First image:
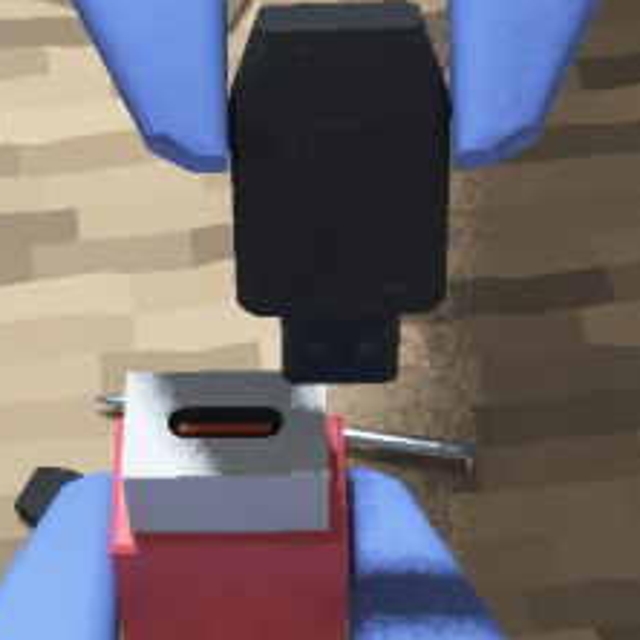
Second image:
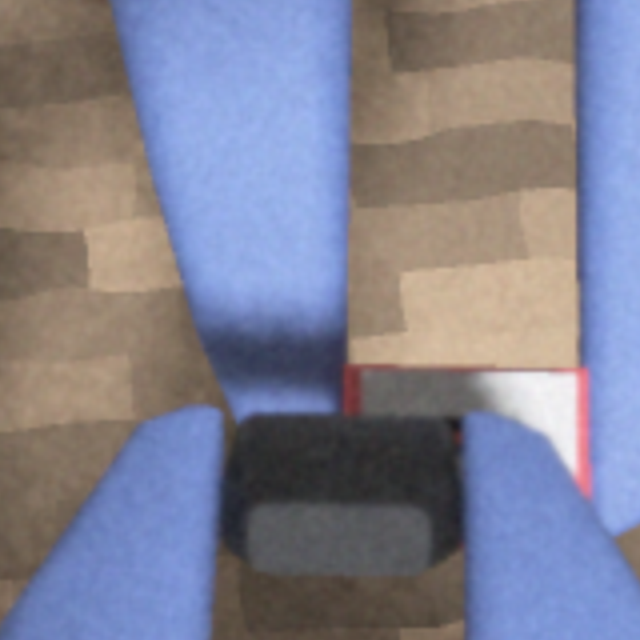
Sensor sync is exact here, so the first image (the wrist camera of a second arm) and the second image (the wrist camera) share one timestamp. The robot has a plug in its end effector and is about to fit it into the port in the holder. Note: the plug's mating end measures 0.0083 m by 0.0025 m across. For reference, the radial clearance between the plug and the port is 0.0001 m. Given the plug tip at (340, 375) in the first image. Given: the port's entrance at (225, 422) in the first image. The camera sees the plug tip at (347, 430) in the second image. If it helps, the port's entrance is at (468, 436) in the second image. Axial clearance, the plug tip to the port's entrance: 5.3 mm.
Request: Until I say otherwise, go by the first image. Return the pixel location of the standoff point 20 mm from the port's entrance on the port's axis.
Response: (215, 252)
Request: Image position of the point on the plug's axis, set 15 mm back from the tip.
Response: (339, 194)
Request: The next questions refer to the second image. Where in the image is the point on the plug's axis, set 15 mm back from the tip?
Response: (343, 483)
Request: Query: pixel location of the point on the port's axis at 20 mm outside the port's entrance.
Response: (477, 401)
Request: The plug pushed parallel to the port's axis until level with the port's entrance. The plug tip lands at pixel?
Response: (348, 439)
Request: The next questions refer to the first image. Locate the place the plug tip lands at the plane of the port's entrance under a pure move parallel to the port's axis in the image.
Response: (339, 416)
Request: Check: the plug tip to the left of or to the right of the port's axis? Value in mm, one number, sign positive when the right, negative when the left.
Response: +8.3
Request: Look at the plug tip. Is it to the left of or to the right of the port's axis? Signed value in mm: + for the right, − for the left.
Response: +8.3
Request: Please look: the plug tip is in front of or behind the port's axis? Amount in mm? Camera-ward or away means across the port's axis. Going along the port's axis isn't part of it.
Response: 0.4 mm behind
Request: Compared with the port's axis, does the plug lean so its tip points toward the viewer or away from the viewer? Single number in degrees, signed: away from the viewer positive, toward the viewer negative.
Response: -18.6
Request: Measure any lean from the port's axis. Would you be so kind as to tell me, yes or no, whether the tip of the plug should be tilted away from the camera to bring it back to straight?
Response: Yes
